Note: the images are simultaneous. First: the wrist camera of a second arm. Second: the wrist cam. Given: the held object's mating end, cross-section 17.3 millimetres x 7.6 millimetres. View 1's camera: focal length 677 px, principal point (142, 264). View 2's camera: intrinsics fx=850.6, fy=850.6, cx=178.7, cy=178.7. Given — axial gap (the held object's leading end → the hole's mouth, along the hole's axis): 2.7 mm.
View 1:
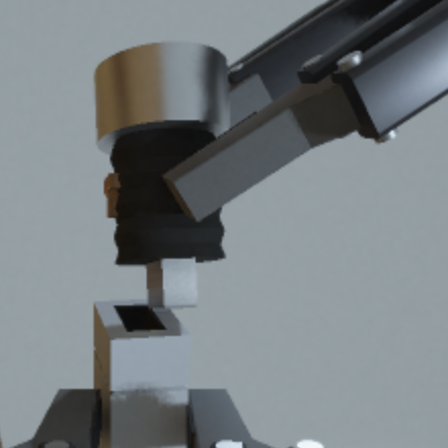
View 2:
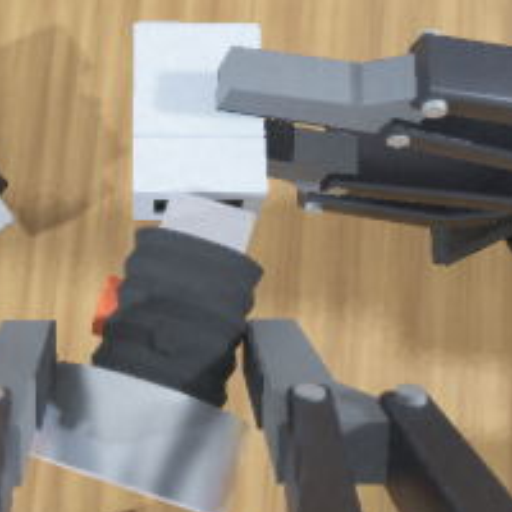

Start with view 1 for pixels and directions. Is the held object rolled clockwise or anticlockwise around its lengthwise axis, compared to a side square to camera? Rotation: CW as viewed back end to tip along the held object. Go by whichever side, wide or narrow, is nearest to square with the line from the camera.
anticlockwise
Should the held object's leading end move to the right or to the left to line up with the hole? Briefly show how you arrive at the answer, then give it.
Tip at (171, 308), hole at (138, 317)
Gap along the axis ≈ 2.7 mm
Pushed straight in, it lands at (171, 319)
Its miss has a component of 33.0 px to the right
Scale that way ≈ 4.28 px/mm
Offset = 33.0 / 4.28 = 7.7 mm
Answer: left
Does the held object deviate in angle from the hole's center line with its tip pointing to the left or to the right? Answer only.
right
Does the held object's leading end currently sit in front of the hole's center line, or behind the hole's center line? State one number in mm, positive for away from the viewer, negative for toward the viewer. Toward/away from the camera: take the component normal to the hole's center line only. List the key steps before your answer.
View 1: tip at (171, 308), hole at (138, 317)
View 2: tip at (213, 207), hole at (197, 206)
Let g be the gap along the axis, d the offset away from view 1's camera, and s the offset to the right in view 1
s ≈ 7.7 mm
In view 1 it looks 2.2 mm out along the axis: 0.95 g + 0.32 d - 0.01 s = 2.2
In view 2 it looks 3.1 mm across the axis (right is positive): -0.96 d + 0.28 s = 3.1
Solving: g = 2.7 mm, d = -1.0 mm
Answer: -1.0
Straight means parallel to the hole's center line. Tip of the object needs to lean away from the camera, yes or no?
Yes
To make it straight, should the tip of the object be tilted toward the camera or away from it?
The tip should be tilted 18° away from the camera.
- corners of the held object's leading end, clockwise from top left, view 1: (149, 308), (178, 307), (196, 307), (164, 308)
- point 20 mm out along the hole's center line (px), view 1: (139, 233)
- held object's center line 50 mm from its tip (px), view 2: (134, 454)
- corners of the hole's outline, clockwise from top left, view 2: (156, 200), (241, 200), (237, 213), (156, 212)
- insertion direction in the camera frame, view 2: [-0.01, -0.93, 0.36]
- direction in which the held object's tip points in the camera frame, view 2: [0.30, -0.88, 0.36]
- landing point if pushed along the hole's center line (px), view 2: (213, 194)
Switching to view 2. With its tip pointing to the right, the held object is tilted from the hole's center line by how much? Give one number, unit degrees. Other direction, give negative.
18
